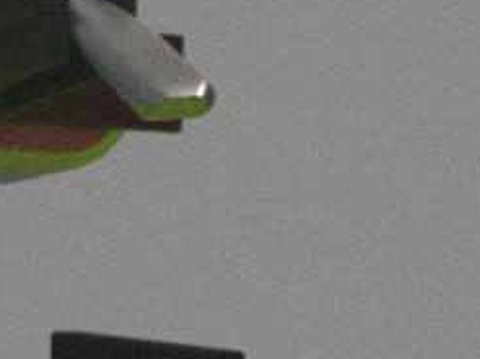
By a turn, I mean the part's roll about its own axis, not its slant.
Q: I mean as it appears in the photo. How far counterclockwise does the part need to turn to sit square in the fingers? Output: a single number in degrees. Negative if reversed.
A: -8
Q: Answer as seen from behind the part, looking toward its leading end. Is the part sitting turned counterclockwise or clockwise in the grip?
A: clockwise
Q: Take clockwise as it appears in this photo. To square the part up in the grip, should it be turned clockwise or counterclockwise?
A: clockwise
